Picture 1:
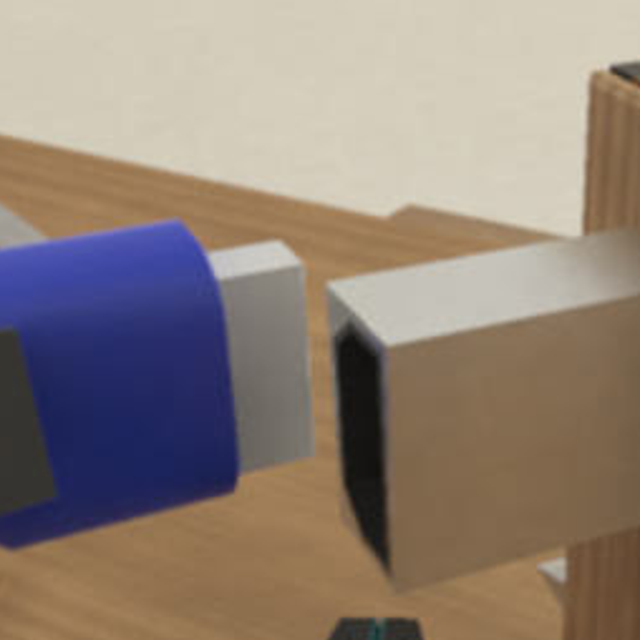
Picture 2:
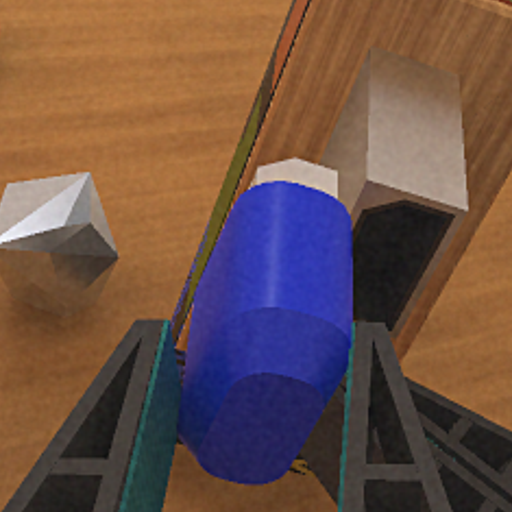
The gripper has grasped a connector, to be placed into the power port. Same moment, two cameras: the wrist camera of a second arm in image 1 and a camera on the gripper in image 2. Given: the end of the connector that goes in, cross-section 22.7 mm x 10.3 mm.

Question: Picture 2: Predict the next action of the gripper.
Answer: Roll the connector 2.1° counterclockwise, as seen from its tail end. Shift the connector 16 mm right and 8 mm away from the camera. Then slide it straight in.
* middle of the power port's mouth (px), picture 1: (361, 441)
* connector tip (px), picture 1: (292, 342)
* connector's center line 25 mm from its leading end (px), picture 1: (53, 394)
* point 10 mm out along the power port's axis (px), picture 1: (263, 464)
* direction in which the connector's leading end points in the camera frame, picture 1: [0.87, -0.26, 0.42]
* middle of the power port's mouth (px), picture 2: (382, 263)
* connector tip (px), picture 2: (274, 218)
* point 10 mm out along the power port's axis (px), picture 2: (381, 311)
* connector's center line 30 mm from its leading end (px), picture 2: (263, 377)
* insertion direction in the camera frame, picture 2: [0.01, -0.65, 0.76]
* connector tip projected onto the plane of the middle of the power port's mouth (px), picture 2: (274, 215)
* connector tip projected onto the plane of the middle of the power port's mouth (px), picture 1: (298, 341)
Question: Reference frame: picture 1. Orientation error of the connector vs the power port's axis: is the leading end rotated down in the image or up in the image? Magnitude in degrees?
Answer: up, 0.8°
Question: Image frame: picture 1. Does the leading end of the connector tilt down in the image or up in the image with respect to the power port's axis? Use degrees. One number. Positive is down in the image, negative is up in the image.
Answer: -0.8
